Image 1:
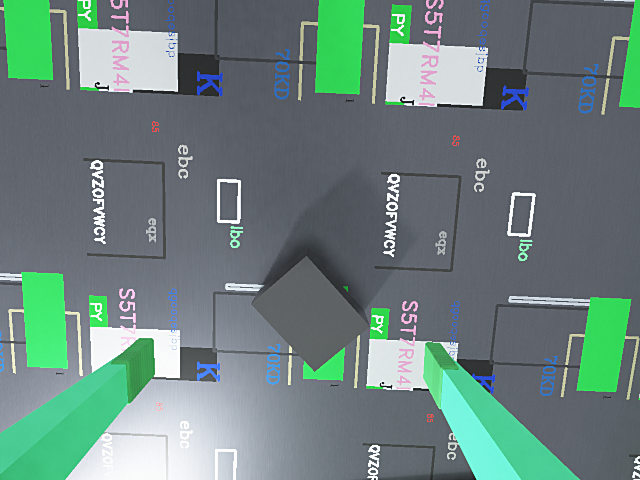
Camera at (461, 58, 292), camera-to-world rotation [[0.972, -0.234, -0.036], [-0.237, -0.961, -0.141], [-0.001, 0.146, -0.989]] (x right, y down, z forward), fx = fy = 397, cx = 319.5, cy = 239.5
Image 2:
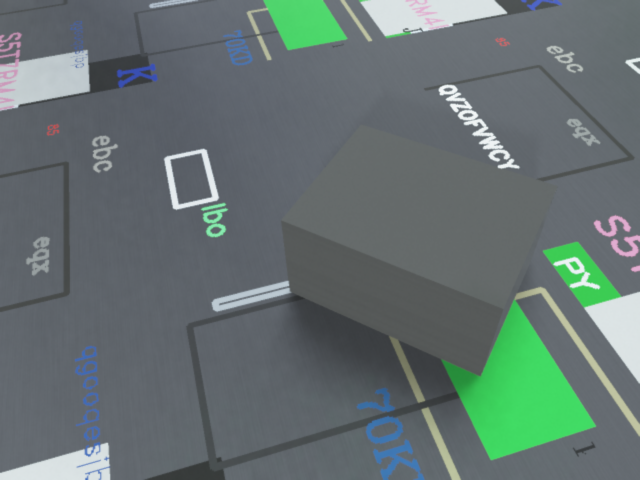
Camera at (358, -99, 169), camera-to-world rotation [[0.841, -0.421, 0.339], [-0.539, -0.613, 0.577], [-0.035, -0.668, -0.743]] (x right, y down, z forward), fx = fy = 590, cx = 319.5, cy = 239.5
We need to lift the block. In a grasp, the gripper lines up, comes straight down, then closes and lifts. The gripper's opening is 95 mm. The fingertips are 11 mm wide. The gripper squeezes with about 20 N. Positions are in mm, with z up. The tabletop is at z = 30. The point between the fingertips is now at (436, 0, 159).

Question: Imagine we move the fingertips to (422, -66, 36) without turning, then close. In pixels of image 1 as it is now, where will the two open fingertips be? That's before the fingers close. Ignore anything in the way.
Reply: (237, 371) and (376, 373)

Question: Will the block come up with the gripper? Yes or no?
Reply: No

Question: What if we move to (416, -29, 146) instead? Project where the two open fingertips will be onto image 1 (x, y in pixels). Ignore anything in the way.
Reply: (141, 422) and (380, 426)

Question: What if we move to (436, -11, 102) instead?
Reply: (208, 326) and (398, 329)
